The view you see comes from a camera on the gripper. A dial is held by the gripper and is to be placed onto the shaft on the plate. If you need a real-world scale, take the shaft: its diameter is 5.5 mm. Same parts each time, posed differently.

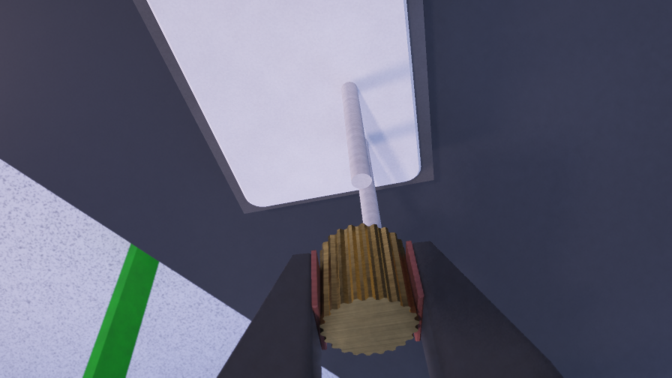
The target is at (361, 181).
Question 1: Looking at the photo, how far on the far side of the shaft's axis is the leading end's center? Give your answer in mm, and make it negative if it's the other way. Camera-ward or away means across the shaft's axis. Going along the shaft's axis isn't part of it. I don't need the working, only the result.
+2.9
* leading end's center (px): (362, 254)

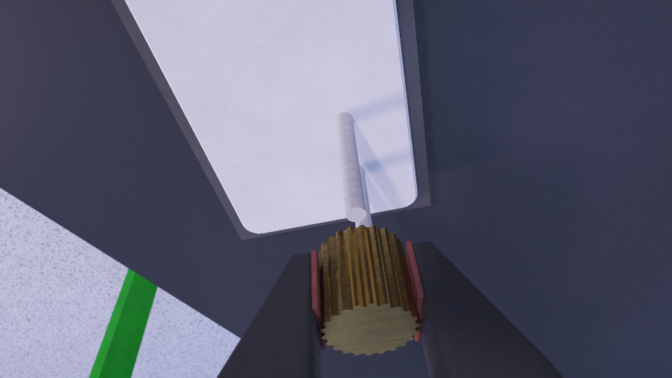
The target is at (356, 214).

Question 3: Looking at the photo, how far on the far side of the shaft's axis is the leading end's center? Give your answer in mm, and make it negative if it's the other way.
-3.1
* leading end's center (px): (361, 253)

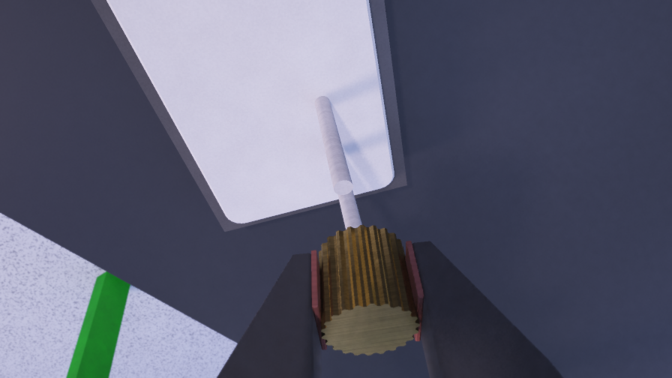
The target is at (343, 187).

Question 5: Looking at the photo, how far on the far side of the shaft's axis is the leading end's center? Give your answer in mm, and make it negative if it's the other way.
-1.5
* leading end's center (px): (361, 253)

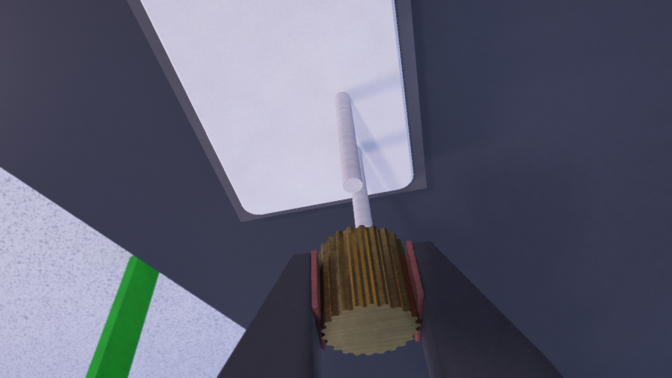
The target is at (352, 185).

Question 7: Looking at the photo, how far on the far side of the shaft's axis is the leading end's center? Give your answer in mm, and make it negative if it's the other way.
+0.1
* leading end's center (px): (360, 253)

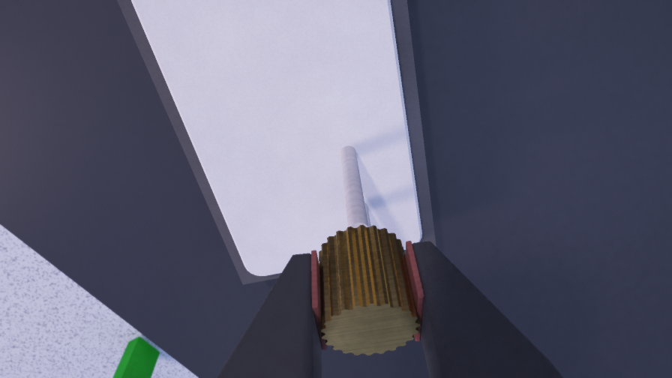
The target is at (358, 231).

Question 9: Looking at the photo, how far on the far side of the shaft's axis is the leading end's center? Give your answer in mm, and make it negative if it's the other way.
-3.0
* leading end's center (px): (361, 253)

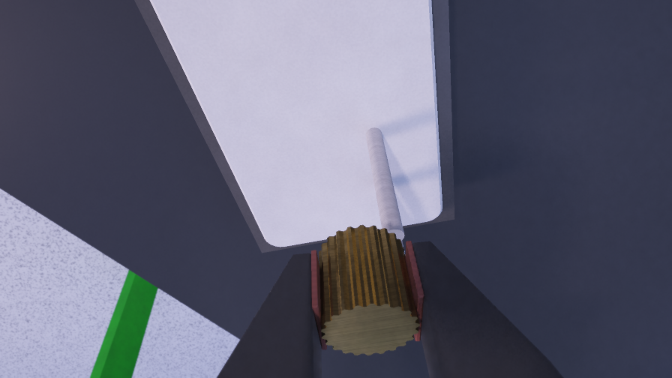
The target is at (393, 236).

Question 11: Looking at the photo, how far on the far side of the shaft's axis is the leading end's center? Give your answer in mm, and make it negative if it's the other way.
-7.2
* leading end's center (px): (361, 253)
